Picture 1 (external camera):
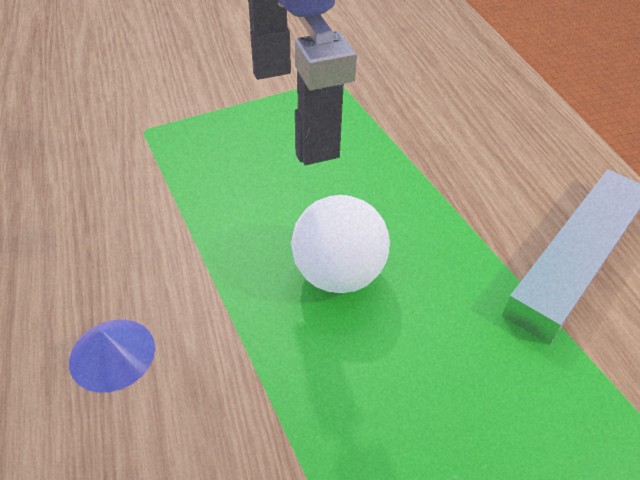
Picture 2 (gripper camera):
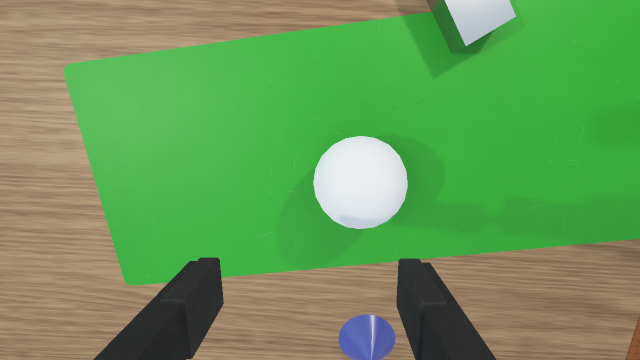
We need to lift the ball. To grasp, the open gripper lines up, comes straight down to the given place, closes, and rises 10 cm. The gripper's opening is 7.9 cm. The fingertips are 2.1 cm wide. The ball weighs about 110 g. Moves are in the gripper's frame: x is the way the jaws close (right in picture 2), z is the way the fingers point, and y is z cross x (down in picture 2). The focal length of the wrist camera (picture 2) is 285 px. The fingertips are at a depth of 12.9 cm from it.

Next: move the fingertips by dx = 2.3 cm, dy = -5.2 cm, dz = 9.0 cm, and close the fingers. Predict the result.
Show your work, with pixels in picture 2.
Open fingertips: (293, 146) and (404, 145)
Their height above the table: 4.5 cm
Way in: clear.
The fingers overlap it by 2.0 cm from their tips.
They meet a corner or a slope.
That's too steep for friction to hold.
Answer: It slips out of the fingers as they lift.

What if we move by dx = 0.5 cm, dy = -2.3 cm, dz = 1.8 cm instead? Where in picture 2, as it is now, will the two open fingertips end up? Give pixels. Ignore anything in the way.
(240, 219) and (400, 219)

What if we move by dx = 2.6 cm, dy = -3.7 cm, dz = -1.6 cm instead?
(267, 215) and (485, 215)

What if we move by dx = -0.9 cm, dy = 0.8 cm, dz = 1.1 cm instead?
(213, 282) and (372, 284)

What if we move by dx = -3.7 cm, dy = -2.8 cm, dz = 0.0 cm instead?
(133, 222) and (313, 222)

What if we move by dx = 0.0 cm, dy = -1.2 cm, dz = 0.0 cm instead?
(220, 258) and (398, 259)

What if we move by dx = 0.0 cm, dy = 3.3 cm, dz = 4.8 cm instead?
(254, 285) and (377, 286)

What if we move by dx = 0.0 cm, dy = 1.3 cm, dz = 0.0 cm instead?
(224, 305) and (395, 307)

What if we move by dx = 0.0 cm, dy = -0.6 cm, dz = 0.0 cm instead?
(221, 270) and (397, 271)
